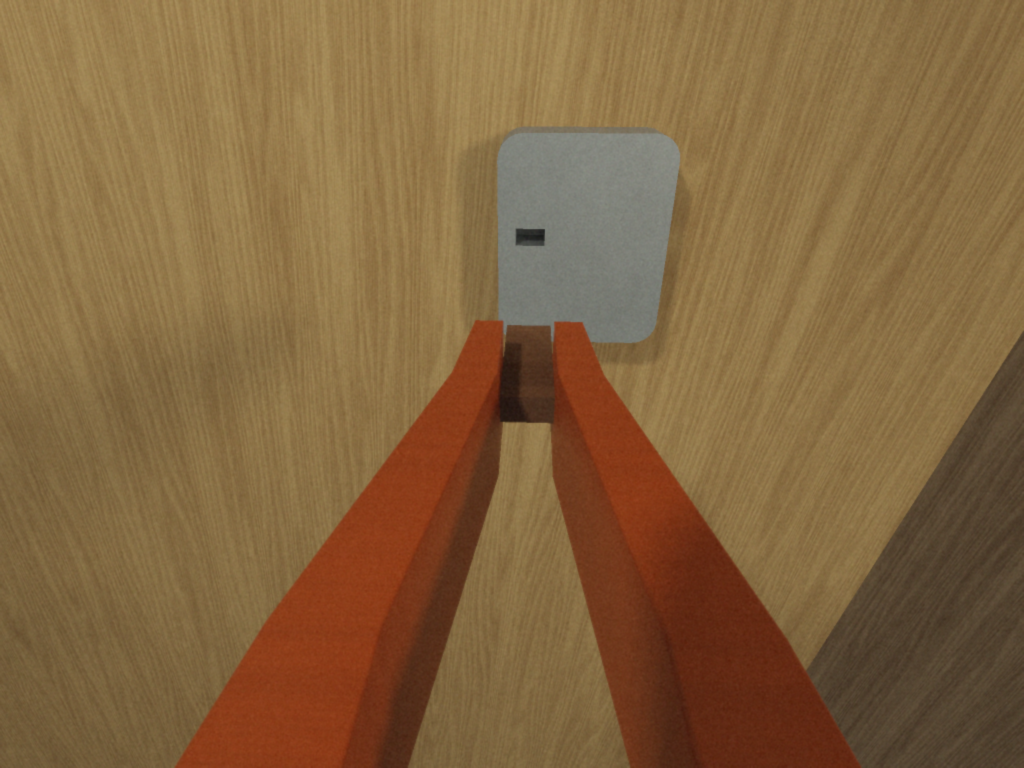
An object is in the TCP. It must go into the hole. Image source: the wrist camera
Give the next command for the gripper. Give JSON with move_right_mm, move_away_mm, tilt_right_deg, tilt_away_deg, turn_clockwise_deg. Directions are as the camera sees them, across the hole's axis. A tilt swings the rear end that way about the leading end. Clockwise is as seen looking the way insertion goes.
{"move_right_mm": -0.2, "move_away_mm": -0.1, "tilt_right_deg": 0, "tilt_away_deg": 0, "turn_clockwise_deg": 0}
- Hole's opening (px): [530, 237]
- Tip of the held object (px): [528, 336]
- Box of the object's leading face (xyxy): [506, 325, 550, 347]
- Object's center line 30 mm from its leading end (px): [527, 408]
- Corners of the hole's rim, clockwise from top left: [515, 228], [545, 228], [544, 246], [515, 245]
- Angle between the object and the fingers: 0°
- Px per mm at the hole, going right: 2.8
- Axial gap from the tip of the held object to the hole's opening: 79.7 mm
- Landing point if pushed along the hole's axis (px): [530, 237]
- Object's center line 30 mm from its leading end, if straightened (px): [527, 408]
